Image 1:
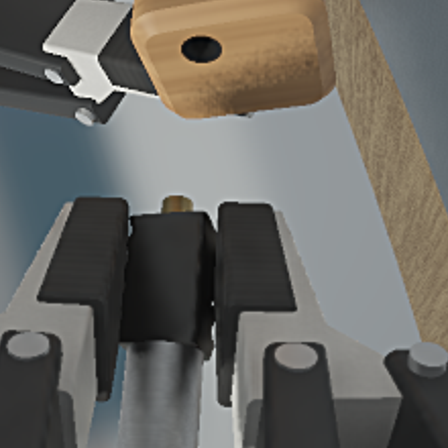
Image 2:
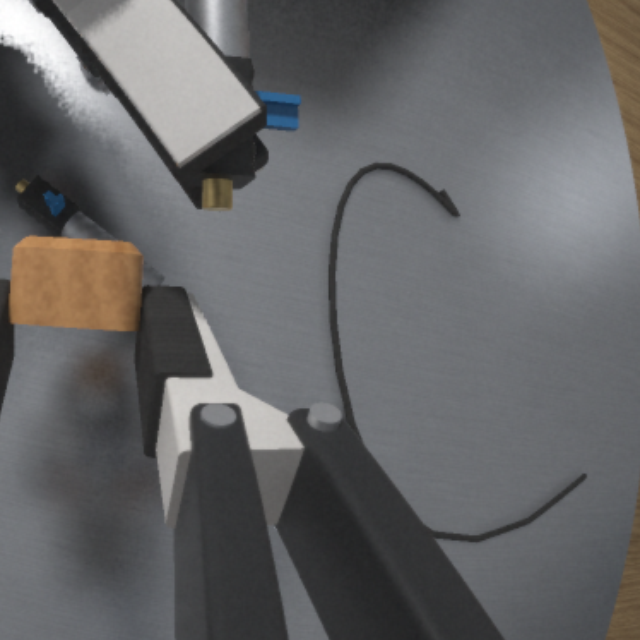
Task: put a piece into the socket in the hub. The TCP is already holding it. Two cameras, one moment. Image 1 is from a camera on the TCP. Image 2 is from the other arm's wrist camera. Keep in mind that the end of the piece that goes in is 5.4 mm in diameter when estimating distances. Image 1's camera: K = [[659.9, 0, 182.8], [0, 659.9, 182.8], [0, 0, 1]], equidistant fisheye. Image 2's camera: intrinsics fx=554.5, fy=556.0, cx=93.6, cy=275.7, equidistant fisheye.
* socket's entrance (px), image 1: (201, 49)
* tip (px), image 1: (177, 202)
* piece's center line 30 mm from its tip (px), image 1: (163, 373)
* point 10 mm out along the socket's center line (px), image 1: (200, 107)
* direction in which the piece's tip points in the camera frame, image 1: [0.07, -0.86, 0.51]
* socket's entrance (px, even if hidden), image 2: (51, 241)
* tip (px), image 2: (217, 209)
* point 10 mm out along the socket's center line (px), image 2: (55, 191)
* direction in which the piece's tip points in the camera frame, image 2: [-0.05, 1.00, -0.01]
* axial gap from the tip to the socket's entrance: 6.3 mm
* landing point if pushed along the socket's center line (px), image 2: (215, 244)
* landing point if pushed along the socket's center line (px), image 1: (179, 171)
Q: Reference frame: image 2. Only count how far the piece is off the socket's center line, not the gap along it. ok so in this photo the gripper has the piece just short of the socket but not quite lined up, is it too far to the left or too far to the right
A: too far to the right
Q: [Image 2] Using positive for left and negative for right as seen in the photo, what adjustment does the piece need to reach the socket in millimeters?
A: +30.3 mm
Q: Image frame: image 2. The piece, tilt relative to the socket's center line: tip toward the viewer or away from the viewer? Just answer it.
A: away
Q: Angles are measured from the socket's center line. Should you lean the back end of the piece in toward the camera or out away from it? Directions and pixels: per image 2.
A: away
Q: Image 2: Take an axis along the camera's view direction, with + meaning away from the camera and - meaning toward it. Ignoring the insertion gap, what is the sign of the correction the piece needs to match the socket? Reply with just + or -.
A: +
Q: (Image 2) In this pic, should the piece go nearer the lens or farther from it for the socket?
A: Farther
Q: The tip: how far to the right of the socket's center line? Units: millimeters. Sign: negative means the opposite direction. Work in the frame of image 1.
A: -2.8
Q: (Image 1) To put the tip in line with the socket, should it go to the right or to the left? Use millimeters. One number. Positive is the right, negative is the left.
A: +2.8
